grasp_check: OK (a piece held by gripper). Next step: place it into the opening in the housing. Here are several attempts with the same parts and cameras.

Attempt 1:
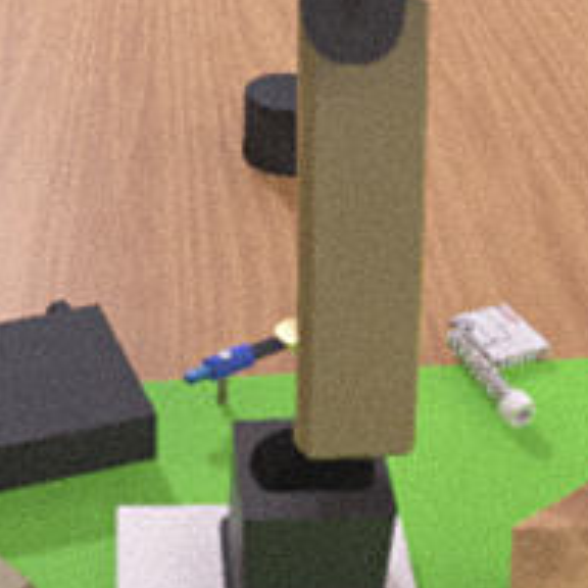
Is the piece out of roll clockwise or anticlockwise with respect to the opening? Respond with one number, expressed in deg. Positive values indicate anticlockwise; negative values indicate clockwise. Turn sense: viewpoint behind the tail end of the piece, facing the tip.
0
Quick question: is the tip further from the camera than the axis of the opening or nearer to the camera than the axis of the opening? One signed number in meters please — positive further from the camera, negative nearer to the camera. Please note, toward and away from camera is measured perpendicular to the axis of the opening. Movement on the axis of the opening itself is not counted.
-0.002
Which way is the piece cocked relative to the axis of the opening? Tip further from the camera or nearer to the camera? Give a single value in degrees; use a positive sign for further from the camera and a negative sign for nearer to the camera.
-17
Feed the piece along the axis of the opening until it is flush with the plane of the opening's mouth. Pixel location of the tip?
[351, 477]
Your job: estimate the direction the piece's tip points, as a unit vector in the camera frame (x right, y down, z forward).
[0.03, 0.93, 0.38]

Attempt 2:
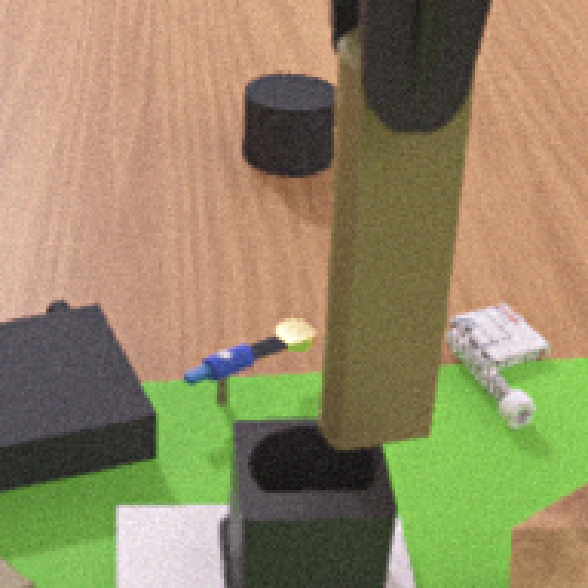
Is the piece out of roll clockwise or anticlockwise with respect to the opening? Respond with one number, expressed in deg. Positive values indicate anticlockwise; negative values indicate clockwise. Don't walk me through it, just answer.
8
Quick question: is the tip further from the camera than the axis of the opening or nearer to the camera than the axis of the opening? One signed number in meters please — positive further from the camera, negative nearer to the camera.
0.015
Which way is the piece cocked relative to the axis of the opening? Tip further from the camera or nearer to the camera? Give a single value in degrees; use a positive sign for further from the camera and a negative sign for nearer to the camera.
4
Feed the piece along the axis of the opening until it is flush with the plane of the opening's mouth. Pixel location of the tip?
[374, 429]
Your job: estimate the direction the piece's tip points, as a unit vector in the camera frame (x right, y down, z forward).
[0.04, 0.74, 0.67]

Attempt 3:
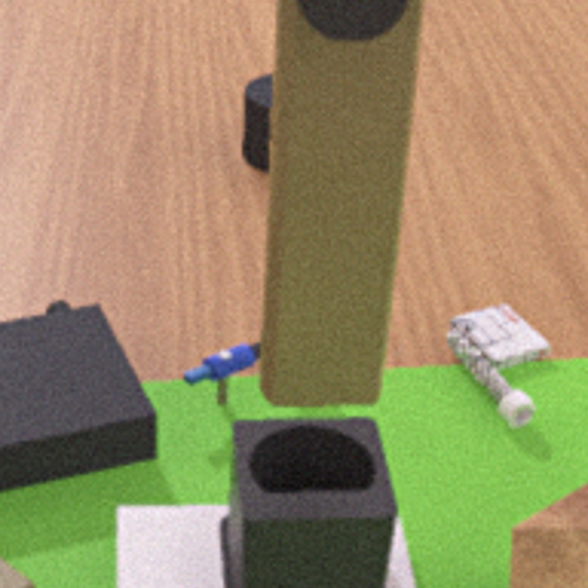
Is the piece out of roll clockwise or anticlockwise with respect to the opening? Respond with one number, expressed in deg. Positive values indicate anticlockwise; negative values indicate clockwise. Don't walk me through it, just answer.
0
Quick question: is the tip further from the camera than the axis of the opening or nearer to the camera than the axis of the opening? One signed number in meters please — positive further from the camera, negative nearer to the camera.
0.000
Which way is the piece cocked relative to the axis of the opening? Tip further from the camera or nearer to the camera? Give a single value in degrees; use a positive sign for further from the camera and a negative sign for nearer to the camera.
0
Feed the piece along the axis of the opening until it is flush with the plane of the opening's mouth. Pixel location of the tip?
[312, 465]
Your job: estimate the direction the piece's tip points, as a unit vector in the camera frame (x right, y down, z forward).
[0.00, 0.77, 0.63]
